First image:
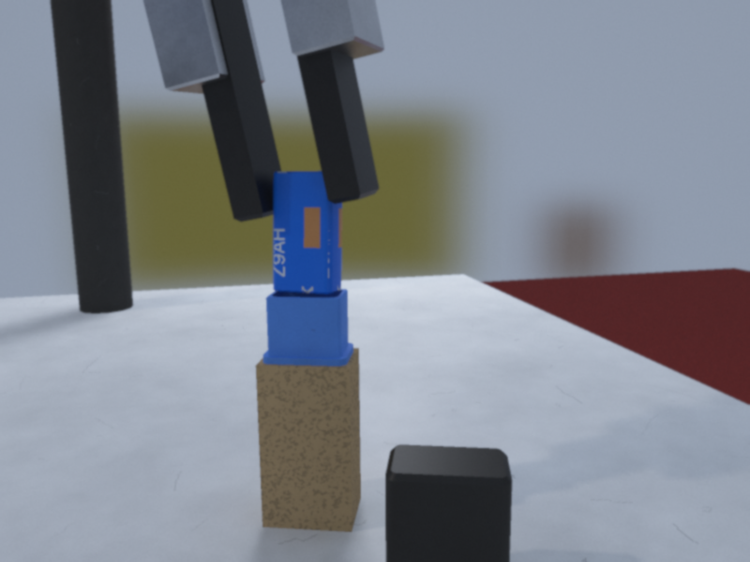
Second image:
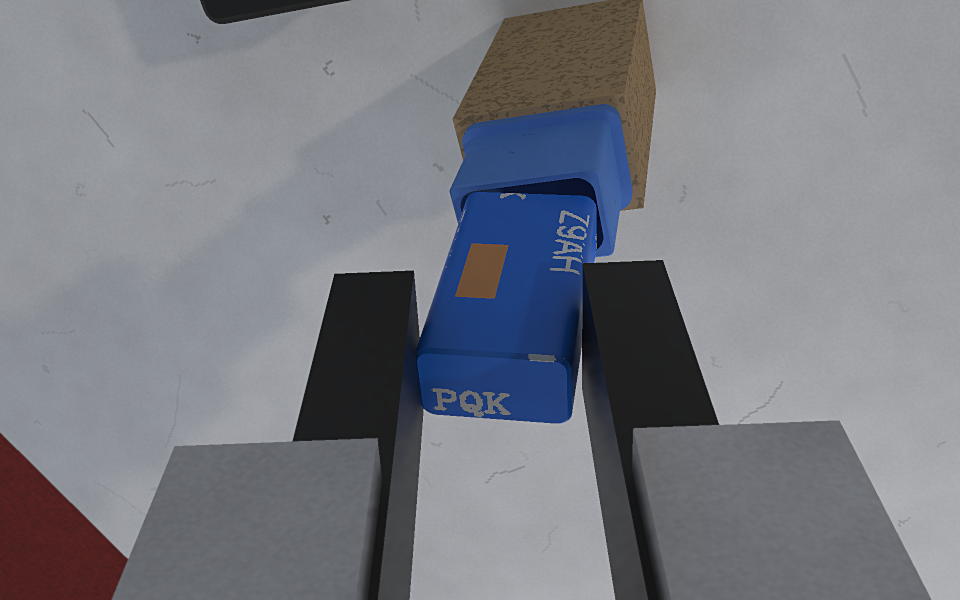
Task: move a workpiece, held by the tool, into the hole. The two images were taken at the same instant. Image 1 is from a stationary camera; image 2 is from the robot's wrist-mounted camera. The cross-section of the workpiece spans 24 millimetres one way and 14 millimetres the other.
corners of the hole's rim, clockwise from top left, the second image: (456, 193), (592, 175), (606, 250), (475, 264)

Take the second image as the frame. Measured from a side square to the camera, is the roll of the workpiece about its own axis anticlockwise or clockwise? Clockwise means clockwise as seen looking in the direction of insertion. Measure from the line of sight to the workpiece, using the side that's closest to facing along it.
anticlockwise
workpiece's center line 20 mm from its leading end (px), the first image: (307, 238)

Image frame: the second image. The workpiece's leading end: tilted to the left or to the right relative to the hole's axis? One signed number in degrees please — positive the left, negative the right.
2

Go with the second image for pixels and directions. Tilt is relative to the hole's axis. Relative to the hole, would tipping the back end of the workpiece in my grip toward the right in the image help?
No
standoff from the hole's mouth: 1 mm
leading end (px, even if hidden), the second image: (531, 224)
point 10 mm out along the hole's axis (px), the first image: (307, 267)
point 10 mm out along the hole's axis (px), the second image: (523, 248)
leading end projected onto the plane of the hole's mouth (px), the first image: (307, 292)
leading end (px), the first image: (307, 290)

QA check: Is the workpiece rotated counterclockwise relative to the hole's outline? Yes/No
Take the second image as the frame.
No

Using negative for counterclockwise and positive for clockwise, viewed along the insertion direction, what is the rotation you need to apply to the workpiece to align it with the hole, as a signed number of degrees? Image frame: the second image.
-10°
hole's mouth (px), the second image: (531, 221)
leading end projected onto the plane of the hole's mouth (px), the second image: (532, 222)

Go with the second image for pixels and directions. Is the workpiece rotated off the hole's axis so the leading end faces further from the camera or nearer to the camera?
nearer

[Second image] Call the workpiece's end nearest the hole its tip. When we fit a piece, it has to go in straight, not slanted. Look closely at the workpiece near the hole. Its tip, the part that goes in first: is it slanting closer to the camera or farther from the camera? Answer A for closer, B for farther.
A
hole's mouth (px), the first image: (307, 292)
